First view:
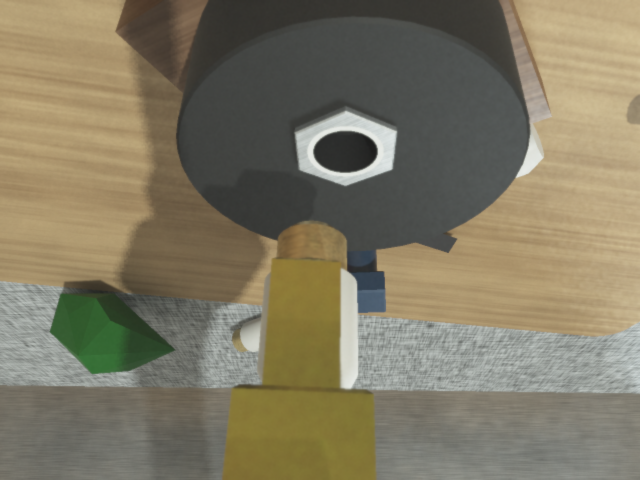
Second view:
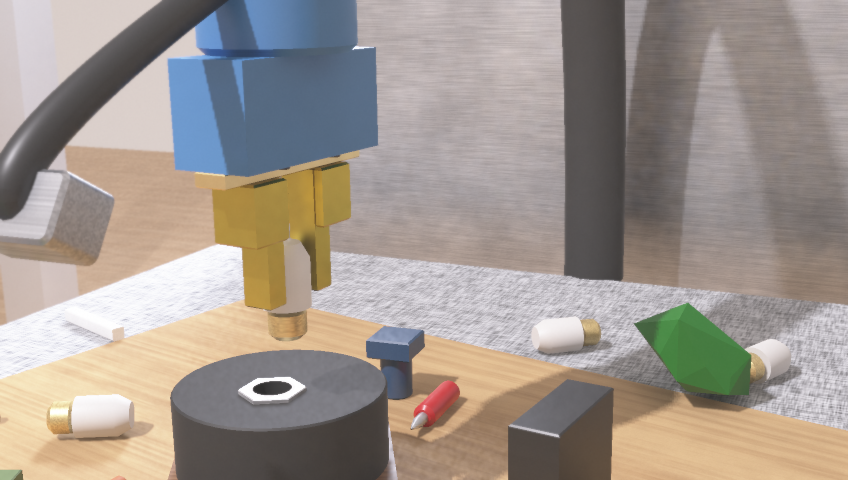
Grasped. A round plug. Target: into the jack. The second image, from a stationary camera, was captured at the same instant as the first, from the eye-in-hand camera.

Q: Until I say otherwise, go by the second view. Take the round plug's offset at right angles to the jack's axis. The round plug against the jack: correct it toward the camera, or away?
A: away
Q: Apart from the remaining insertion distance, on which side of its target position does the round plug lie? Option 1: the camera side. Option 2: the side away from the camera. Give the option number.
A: 1
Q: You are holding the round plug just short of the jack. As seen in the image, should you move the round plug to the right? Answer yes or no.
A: No
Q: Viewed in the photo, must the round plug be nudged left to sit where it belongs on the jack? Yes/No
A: Yes
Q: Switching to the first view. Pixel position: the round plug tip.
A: (312, 233)
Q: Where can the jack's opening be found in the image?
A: (345, 152)
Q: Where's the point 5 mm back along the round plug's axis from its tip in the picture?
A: (311, 251)
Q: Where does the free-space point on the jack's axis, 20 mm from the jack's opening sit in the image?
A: (345, 215)
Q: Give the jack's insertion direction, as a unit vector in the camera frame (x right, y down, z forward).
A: [0.02, -0.85, 0.52]
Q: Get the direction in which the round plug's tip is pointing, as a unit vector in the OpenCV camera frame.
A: [0.02, -0.85, 0.52]
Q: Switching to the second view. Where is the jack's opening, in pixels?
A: (272, 388)
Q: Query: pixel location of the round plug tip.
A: (288, 336)
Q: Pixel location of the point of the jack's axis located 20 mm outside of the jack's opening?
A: (270, 344)
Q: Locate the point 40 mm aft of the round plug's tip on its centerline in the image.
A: (283, 246)
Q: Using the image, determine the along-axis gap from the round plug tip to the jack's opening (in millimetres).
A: 24 mm
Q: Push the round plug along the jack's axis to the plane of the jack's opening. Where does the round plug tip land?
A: (290, 389)
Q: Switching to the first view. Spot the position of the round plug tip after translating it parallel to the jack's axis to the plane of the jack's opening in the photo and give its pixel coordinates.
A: (315, 157)
